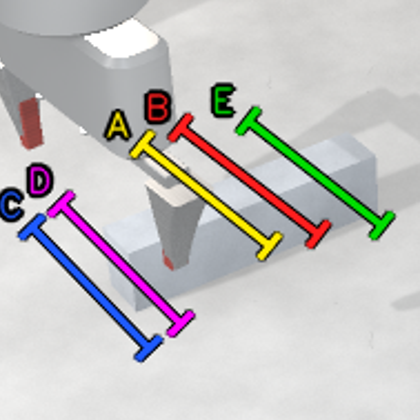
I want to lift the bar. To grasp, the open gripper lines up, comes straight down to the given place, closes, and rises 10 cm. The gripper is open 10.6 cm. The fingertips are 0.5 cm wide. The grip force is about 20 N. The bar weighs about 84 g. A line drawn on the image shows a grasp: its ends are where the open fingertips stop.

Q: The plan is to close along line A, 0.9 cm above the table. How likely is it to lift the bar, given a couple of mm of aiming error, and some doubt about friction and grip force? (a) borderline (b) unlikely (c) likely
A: c
